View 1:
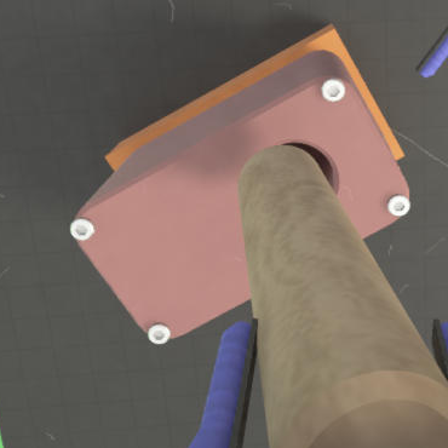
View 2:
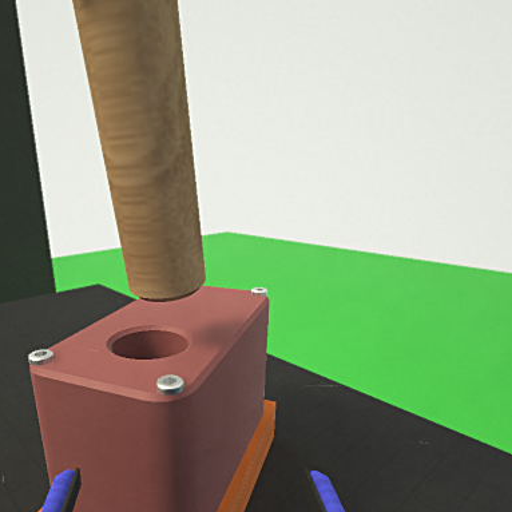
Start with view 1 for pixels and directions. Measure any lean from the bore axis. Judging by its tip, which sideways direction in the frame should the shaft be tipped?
Right

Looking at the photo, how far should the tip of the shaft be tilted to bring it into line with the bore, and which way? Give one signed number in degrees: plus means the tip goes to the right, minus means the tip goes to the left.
8°

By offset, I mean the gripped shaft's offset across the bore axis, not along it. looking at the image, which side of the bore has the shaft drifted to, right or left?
left

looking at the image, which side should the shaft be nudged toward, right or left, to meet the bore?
right

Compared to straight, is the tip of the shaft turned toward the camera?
No

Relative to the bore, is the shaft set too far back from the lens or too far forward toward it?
Too far forward toward the lens, 6 mm.

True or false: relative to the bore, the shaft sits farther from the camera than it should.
False

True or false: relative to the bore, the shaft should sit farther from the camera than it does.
True
